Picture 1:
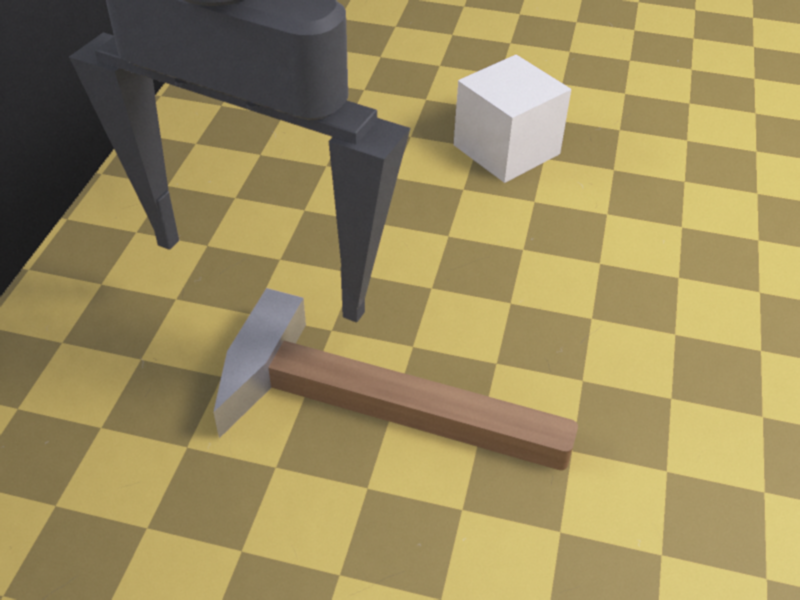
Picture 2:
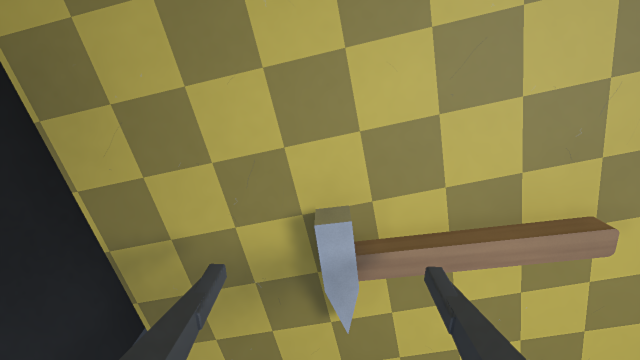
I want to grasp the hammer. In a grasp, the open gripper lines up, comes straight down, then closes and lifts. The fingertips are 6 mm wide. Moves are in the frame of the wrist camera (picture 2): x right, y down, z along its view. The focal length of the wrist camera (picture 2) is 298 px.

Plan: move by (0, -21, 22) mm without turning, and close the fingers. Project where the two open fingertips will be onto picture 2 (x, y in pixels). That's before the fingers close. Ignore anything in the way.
(239, 222) and (411, 223)

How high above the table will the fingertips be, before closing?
16 mm

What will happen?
It's held firmly, and lifts cleanly.
